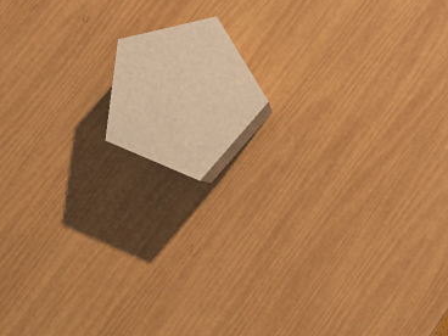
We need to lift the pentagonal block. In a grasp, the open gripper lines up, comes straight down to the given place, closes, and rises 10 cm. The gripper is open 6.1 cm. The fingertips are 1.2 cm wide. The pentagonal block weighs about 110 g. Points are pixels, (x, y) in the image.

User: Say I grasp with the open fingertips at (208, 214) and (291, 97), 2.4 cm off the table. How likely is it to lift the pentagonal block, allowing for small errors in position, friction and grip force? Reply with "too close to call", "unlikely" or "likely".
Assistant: unlikely
